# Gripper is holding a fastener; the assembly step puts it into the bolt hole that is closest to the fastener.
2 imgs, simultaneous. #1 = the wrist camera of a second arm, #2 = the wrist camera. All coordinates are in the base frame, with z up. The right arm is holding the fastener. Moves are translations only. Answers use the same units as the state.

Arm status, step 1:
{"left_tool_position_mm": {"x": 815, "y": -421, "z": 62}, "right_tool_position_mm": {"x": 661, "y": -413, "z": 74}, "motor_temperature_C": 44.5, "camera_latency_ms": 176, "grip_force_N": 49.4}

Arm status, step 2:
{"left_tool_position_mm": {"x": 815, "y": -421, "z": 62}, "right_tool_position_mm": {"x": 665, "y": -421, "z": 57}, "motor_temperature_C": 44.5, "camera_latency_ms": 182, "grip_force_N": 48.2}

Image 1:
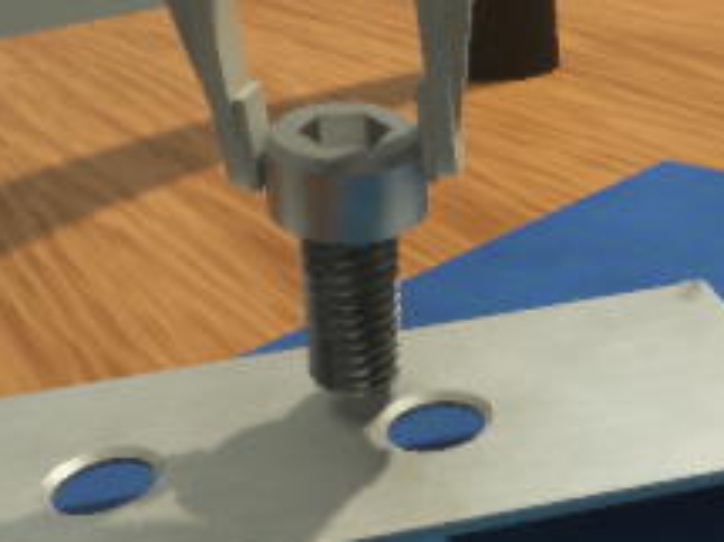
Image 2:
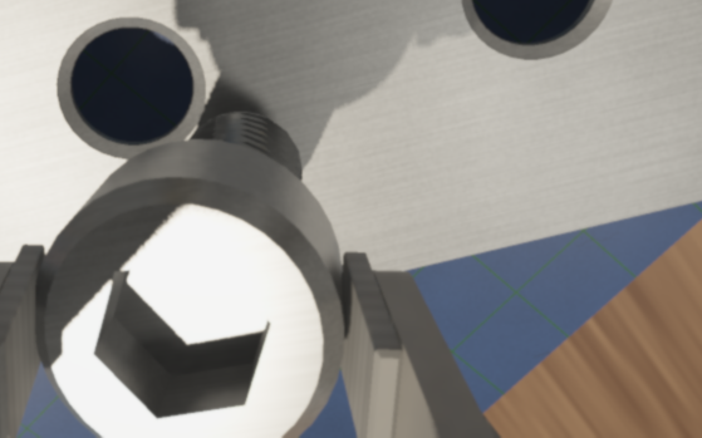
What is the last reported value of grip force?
48.2 N
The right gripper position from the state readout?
{"x": 665, "y": -421, "z": 57}
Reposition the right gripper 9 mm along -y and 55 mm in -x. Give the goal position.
{"x": 610, "y": -430, "z": 57}
